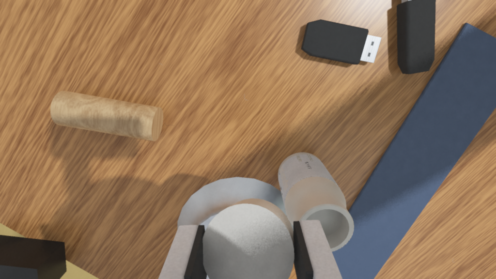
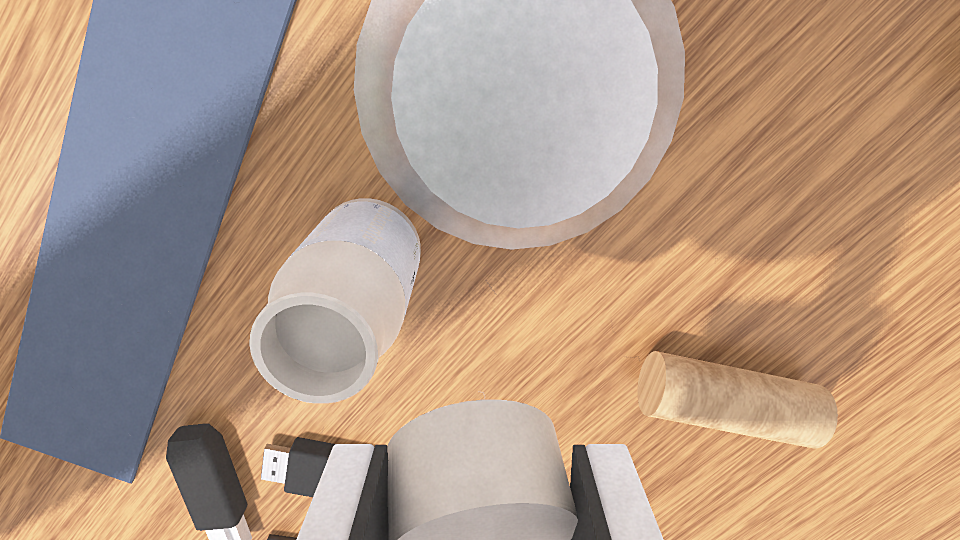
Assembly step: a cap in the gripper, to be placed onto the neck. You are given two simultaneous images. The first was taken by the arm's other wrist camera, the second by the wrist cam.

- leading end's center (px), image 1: [254, 238]
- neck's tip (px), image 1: [325, 229]
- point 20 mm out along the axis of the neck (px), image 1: [339, 261]
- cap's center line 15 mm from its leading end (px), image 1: [247, 249]
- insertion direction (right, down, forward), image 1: [0.00, -0.29, 0.96]
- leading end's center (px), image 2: [471, 444]
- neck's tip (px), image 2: [313, 351]
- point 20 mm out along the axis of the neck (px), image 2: [281, 411]
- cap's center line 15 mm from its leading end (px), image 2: [483, 527]
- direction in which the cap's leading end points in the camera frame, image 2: [-0.14, -0.71, 0.69]
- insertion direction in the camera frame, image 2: [0.00, -0.38, 0.93]
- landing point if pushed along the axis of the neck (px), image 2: [472, 391]
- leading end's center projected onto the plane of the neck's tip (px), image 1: [253, 214]
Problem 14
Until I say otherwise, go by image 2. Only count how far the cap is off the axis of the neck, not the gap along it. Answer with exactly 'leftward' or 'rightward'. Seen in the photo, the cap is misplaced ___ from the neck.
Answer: rightward
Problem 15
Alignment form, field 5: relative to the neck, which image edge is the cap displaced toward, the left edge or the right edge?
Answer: Right edge
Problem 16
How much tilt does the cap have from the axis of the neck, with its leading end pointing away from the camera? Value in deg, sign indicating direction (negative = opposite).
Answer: -21
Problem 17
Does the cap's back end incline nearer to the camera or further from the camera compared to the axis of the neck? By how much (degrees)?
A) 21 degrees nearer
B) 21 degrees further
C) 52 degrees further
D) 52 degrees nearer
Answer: B
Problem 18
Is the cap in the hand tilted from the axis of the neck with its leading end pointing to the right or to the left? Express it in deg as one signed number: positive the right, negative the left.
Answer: -14
